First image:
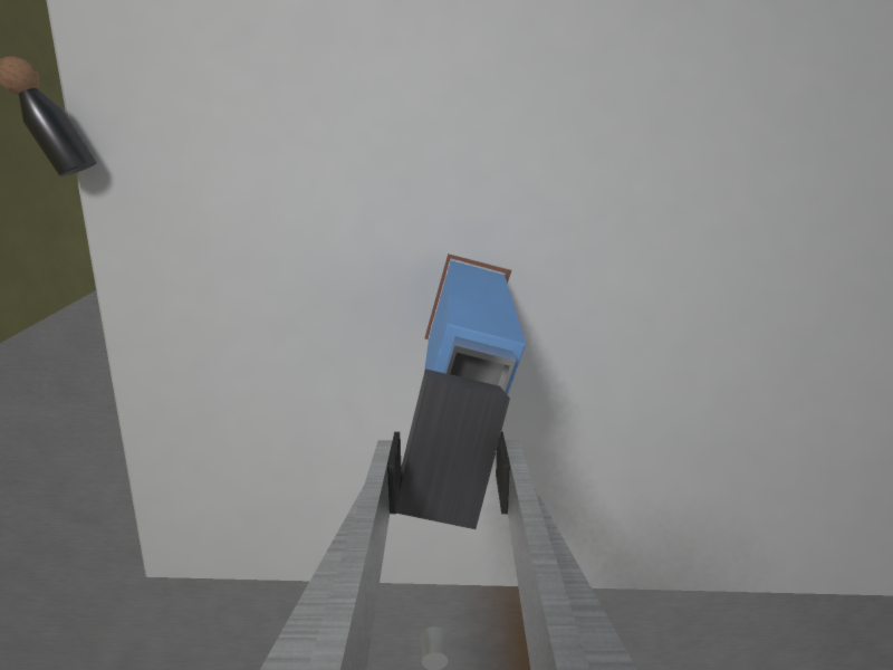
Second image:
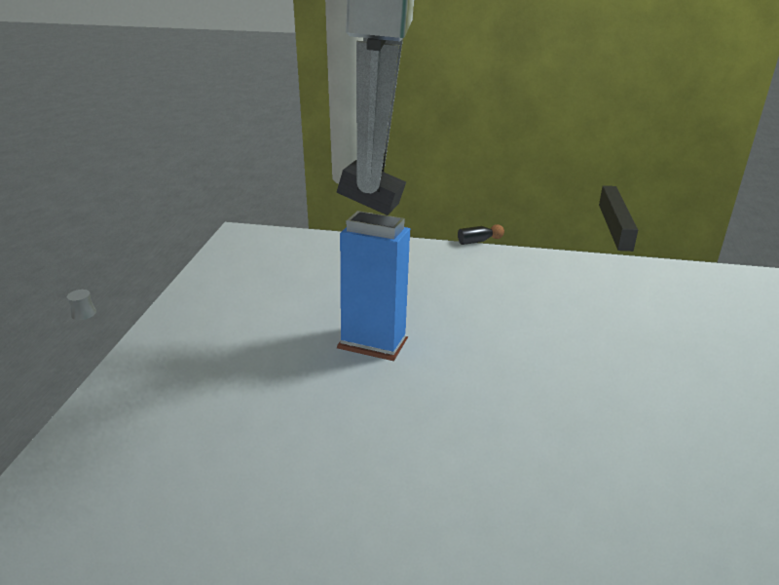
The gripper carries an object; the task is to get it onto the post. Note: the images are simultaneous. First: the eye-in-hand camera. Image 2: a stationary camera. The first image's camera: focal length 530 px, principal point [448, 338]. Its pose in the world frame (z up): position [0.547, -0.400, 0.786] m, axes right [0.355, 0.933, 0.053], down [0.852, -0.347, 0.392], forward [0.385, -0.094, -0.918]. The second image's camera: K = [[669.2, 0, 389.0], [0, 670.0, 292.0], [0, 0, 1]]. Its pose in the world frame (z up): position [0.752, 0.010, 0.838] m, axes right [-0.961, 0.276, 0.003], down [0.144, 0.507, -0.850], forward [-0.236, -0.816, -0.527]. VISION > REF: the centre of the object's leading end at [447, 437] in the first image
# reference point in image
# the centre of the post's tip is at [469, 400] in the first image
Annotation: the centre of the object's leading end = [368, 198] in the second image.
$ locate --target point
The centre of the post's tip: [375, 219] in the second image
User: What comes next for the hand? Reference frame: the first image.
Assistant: Tilt the object's rear end 4.9° left and 15.7° away from the camera, pivoting on its leading end. Move the object 7.6 mm right and 6.5 mm toward the camera. Then guide it straight on.
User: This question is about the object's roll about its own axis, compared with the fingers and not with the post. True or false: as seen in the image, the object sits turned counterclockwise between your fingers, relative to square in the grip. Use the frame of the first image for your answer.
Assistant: False
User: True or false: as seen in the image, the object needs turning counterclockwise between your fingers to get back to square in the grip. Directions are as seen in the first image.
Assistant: True
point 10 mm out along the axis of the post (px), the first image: [470, 415]
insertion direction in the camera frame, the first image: [0.01, -0.38, 0.93]
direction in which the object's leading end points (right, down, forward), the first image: [-0.07, -0.11, 0.99]
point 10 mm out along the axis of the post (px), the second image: [375, 206]
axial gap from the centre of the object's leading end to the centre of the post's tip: 13.0 mm
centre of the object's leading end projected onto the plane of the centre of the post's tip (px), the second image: [367, 215]
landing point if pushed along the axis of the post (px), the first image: [448, 417]
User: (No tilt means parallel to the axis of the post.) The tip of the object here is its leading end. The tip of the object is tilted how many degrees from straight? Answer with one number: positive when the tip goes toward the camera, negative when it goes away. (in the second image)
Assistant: -6.5°
